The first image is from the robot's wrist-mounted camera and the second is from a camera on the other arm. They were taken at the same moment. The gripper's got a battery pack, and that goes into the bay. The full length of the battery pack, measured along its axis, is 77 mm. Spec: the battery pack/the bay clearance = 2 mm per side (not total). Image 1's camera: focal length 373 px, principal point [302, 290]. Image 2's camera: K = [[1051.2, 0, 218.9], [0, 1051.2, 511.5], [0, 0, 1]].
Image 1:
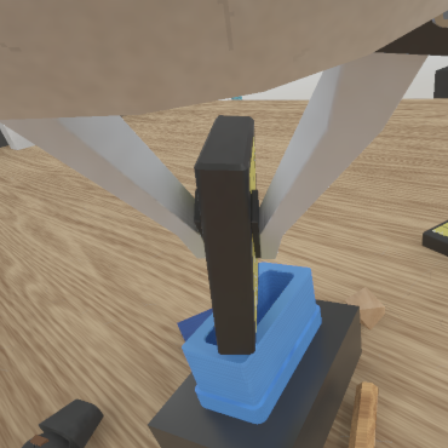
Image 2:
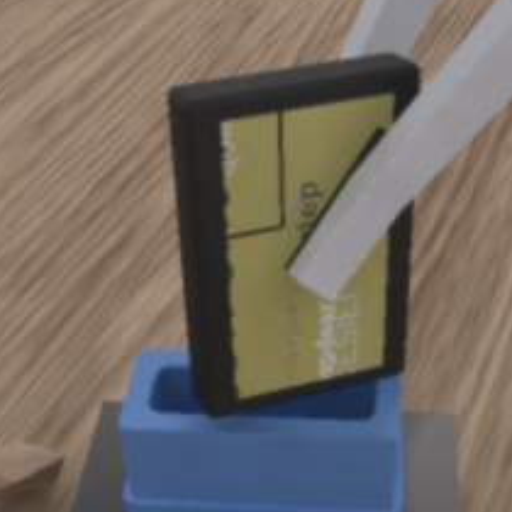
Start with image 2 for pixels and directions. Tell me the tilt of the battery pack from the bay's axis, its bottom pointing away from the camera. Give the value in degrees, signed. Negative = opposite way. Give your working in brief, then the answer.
If it were straight, the battery pack would be seen about 49° from end-on
It's seen about 60° from end-on
Its top leans 60 - 49 = 11° further from the camera, so its bottom points nearer to the camera
So: -11
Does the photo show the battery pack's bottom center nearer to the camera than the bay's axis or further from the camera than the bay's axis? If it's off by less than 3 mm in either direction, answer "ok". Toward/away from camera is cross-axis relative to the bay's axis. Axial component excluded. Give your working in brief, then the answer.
Image 2: bottom at [299, 385], bay at [262, 391]
Image 1: bottom at [240, 311], bay at [253, 303]
Let g be the gap along the axis, d the offset away from image 2's camera, and s the offset to the right in image 2
s ≈ 9.6 mm
In image 2 it looks 1.1 mm out along the axis: 0.76 g + 0.66 d - 0.01 s = 1.1
In image 1 it looks -1.9 mm out along the axis: 0.82 g - 0.31 d - 0.48 s = -1.9
Solving: g = 2.8 mm, d = -1.4 mm
So: ok
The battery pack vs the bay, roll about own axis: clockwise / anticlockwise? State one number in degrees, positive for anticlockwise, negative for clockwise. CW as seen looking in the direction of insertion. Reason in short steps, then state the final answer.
Across its bottom, its midline runs from [204, 408] to [389, 364]
Matched to the bay, that would run from [199, 384] to [401, 387]
So it's rolled about 27° anticlockwise
So: 27
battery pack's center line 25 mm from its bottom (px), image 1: [237, 266]
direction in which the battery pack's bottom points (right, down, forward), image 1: [-0.05, 0.79, 0.62]
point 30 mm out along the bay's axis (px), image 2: [259, 297]
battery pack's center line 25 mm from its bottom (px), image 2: [297, 296]
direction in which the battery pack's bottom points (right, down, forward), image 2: [0.06, 0.80, 0.60]
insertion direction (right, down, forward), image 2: [0.06, 0.68, 0.74]
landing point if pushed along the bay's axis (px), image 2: [299, 393]
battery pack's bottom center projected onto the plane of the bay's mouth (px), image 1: [242, 316]
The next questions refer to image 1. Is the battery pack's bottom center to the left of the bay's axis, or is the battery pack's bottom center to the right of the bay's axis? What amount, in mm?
6.5 mm left
